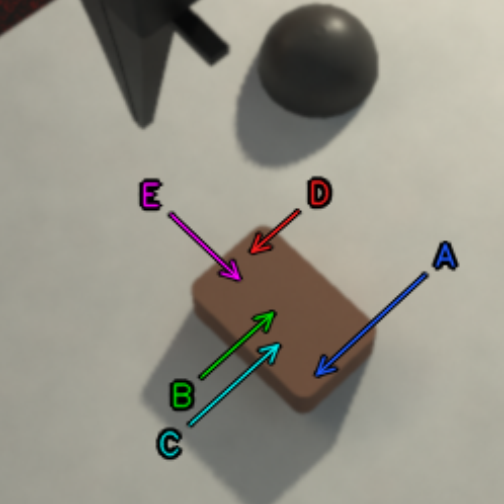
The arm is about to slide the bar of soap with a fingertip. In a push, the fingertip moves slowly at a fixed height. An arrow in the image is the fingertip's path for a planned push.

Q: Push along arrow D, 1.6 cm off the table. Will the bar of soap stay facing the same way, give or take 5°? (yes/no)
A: no
